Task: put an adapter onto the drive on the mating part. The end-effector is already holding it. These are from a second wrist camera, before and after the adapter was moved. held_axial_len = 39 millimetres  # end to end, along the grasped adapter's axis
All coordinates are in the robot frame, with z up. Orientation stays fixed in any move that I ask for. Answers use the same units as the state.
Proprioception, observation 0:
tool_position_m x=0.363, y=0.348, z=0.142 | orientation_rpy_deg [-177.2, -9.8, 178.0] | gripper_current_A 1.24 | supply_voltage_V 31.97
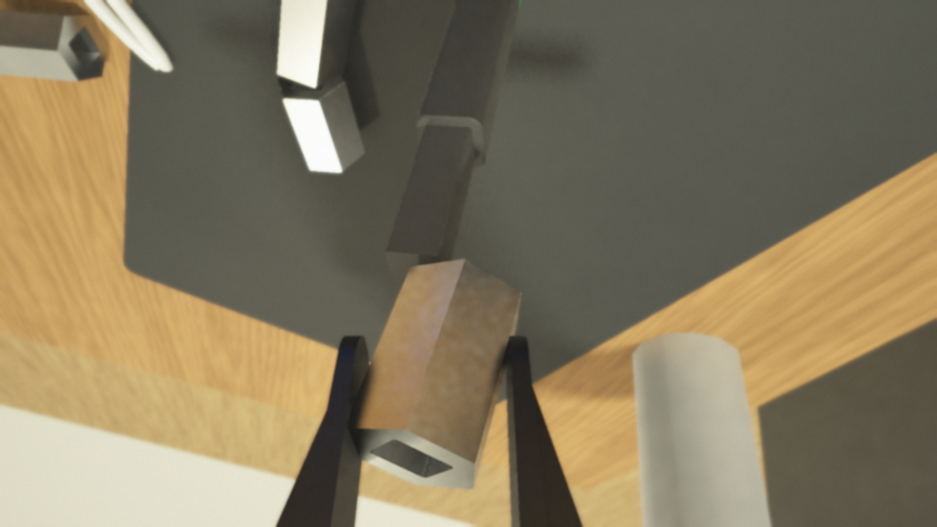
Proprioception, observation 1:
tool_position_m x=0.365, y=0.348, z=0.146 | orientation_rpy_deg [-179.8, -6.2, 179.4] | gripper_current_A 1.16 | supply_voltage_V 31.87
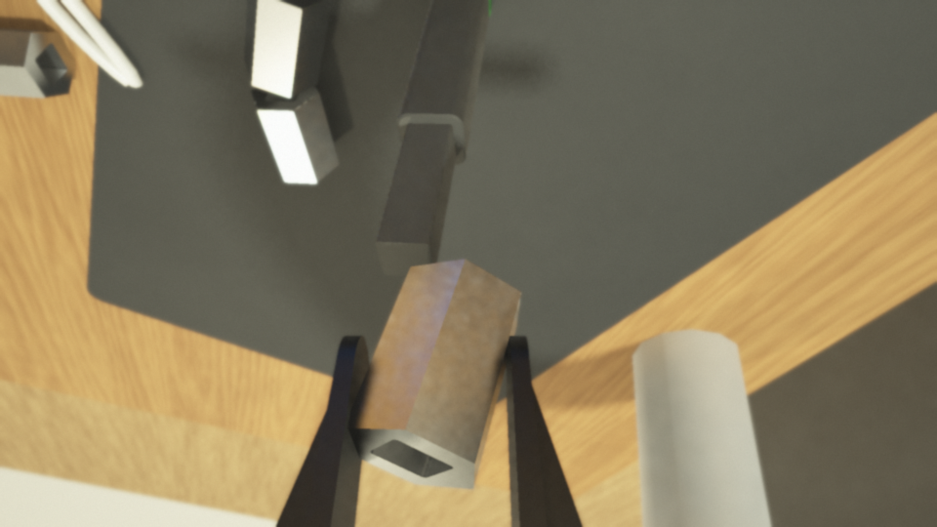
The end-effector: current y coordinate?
0.348 m
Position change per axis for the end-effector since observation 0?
x=0.002, y=0.000, z=0.004
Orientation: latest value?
[-179.8, -6.2, 179.4]
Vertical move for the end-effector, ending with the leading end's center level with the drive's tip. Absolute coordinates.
x=0.365, y=0.348, z=0.139
